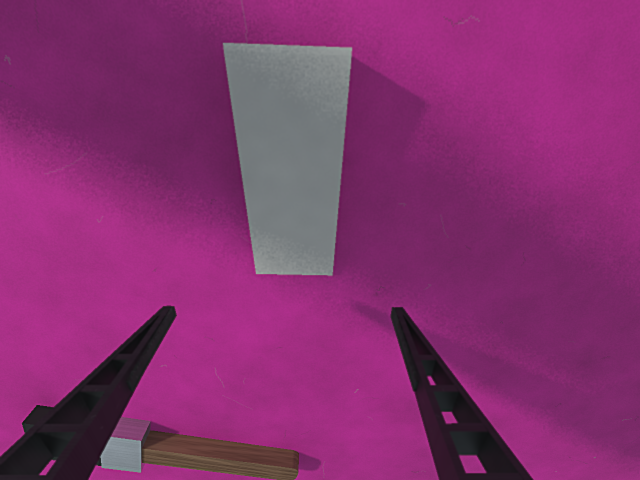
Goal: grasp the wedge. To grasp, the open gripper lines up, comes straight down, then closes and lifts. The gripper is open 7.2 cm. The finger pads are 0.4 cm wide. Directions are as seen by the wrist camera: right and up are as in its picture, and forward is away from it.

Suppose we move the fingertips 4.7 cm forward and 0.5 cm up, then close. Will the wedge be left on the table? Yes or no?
Yes
